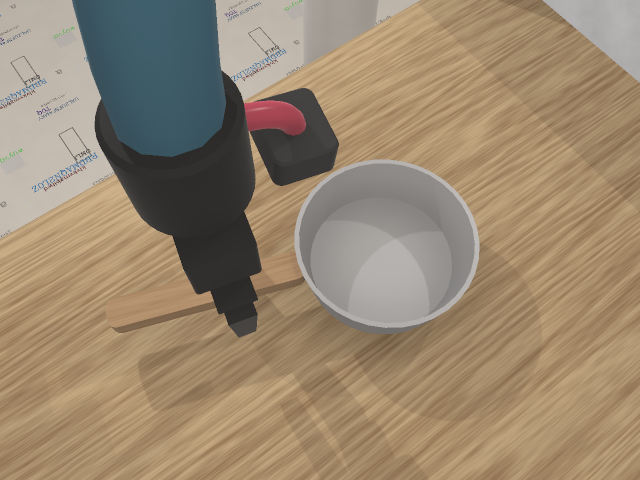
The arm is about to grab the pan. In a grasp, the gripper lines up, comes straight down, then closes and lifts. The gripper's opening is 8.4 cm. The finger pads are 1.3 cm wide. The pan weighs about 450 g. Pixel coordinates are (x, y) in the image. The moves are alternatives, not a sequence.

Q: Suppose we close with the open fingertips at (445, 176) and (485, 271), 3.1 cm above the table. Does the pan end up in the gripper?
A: No

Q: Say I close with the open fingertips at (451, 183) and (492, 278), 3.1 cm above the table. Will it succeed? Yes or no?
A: No
